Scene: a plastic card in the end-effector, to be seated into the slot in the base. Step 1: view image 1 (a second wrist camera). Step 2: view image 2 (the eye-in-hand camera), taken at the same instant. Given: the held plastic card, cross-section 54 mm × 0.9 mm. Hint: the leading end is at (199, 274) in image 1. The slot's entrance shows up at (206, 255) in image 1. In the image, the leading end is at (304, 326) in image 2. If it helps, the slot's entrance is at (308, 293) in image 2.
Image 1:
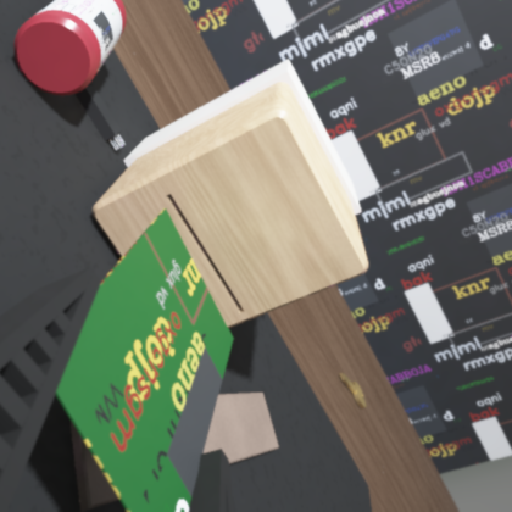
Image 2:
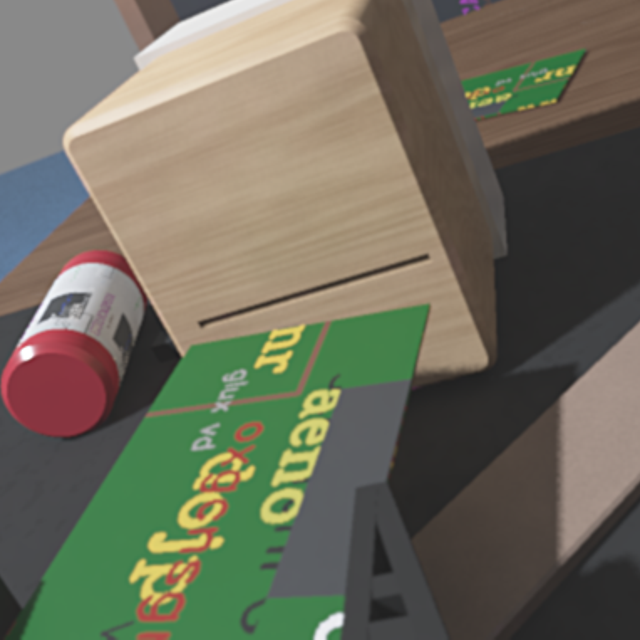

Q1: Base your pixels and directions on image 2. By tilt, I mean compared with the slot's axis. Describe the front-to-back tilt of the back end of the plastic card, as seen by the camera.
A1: Leaning away from the camera
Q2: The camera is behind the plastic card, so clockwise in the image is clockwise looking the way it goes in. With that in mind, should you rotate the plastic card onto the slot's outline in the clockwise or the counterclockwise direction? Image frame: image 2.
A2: Rotate it in the counterclockwise direction.
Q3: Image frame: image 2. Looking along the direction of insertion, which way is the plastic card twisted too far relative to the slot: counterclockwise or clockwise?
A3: clockwise
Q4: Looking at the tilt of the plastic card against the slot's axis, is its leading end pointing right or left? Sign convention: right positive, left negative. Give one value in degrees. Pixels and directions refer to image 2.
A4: 4
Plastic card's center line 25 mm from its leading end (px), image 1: (182, 311)
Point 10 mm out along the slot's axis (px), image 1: (202, 269)
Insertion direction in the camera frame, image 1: [0.13, -0.36, 0.93]
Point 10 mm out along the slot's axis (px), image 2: (300, 318)
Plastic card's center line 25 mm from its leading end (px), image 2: (268, 405)
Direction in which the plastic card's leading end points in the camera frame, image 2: [0.25, -0.48, 0.84]
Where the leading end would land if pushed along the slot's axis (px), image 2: (314, 296)
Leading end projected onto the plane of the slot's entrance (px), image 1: (204, 258)
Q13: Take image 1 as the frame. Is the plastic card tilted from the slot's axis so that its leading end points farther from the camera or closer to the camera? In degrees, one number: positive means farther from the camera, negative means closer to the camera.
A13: 4
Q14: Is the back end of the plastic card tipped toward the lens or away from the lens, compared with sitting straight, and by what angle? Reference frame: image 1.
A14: Toward the lens, 4°
